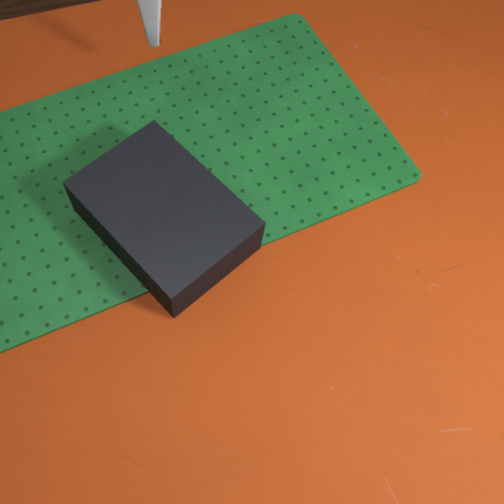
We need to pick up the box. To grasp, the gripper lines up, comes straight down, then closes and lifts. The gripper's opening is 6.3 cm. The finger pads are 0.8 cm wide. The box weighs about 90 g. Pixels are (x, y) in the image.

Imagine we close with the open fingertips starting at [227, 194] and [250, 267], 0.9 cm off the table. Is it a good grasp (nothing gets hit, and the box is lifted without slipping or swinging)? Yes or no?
No
